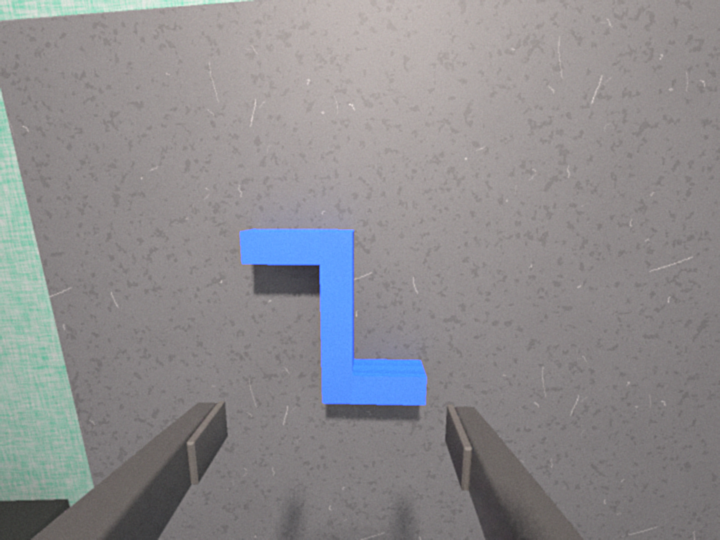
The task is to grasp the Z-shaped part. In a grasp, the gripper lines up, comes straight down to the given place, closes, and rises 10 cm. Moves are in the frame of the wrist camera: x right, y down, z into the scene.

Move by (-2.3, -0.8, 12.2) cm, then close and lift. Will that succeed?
Yes.
